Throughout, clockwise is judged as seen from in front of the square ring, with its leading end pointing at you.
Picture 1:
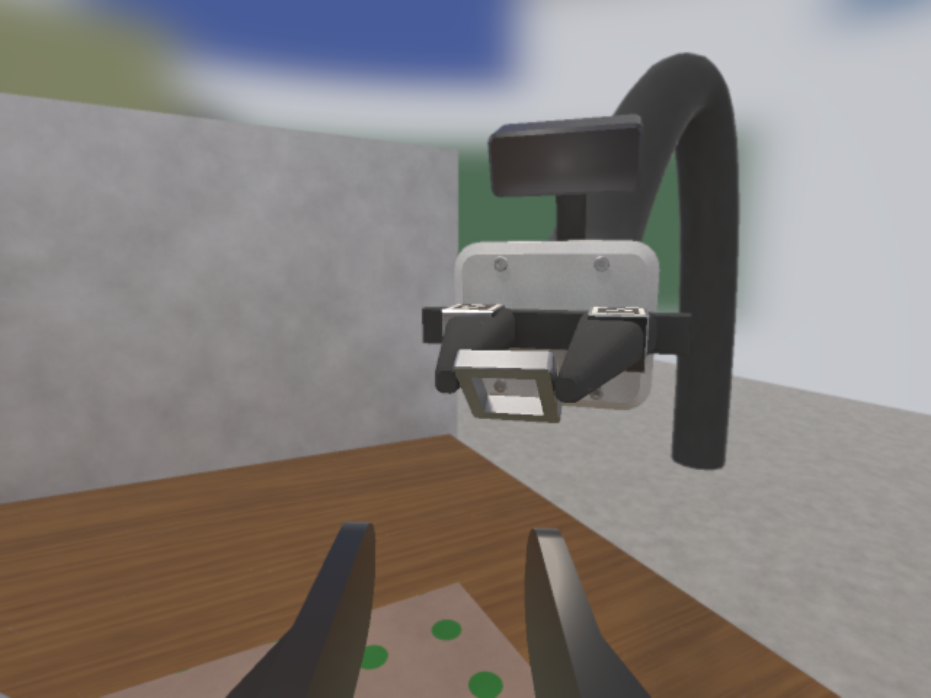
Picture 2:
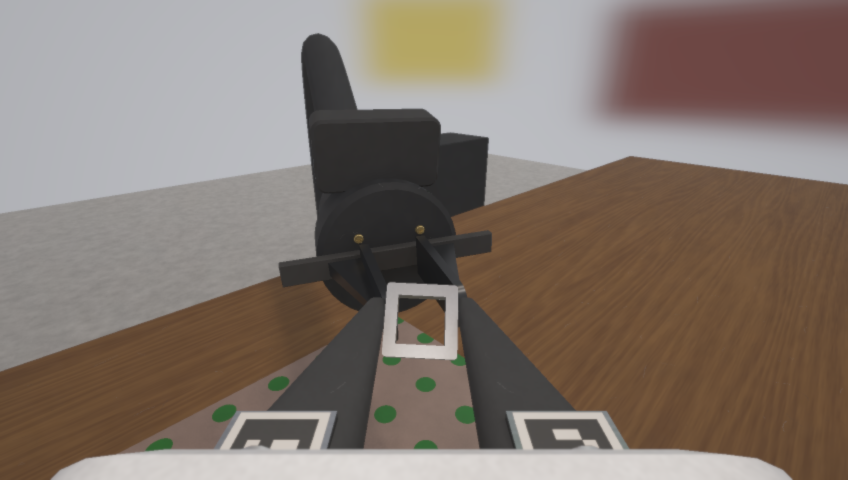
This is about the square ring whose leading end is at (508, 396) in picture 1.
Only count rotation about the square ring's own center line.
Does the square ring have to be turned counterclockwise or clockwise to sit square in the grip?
Clockwise
